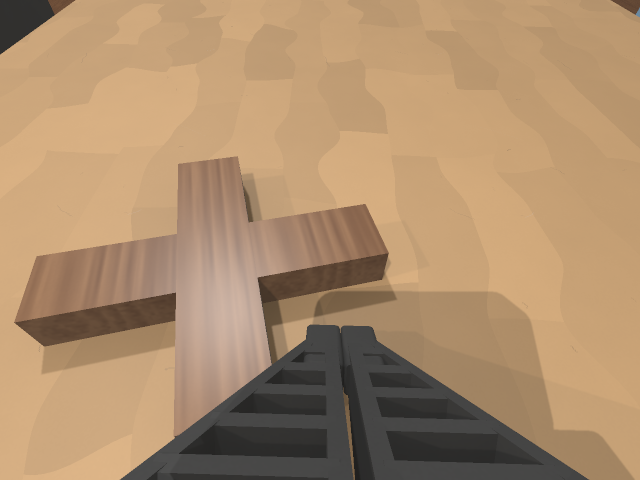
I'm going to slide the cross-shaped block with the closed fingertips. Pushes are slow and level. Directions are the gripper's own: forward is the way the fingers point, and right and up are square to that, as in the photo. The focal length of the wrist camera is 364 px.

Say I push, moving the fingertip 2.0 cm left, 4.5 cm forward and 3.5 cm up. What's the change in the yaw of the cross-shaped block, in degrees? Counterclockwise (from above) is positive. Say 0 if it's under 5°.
29

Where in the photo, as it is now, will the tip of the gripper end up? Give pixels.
(289, 210)

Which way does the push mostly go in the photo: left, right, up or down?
up

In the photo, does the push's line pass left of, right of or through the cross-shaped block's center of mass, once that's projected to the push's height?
Right of it

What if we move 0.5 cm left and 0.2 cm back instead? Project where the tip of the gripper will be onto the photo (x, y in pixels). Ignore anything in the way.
(322, 340)

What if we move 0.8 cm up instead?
(340, 315)
